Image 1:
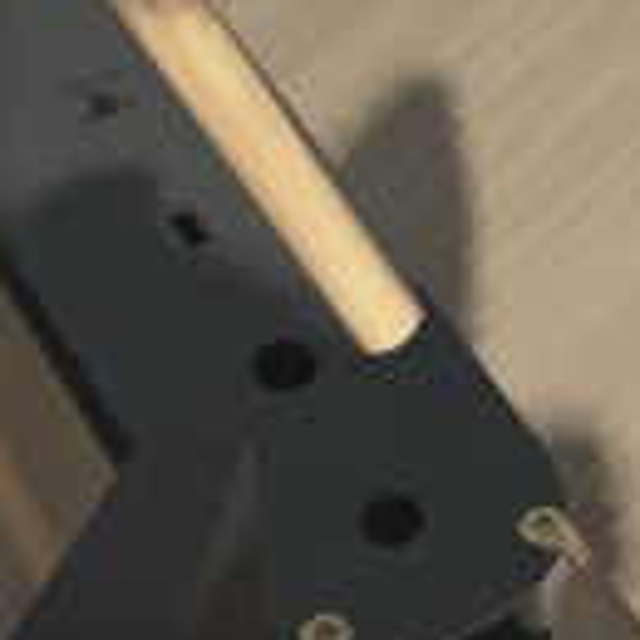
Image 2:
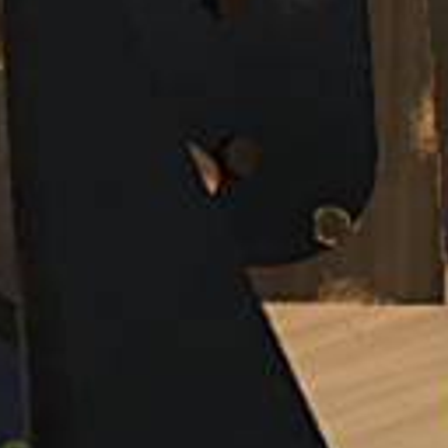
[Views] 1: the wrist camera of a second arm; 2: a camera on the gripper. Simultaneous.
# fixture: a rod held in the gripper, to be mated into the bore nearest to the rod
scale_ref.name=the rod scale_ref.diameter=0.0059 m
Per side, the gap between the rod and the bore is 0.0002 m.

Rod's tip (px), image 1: [391, 329]
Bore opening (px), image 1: [391, 519]
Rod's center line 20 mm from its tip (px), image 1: [266, 151]
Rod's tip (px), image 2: [195, 180]
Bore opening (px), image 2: [234, 157]
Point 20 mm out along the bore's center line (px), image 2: [210, 160]
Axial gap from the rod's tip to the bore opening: 31 mm
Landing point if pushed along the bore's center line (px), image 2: [234, 173]
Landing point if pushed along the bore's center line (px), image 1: [400, 534]
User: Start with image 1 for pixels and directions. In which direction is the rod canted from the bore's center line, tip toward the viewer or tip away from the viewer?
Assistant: Toward
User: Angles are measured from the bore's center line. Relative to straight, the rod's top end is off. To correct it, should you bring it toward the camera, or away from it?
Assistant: toward
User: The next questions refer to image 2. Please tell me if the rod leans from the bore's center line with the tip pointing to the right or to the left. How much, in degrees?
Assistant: Unclear from this view: probably between 10 deg right and 44 deg right. I'd look again from closer, or from another side.
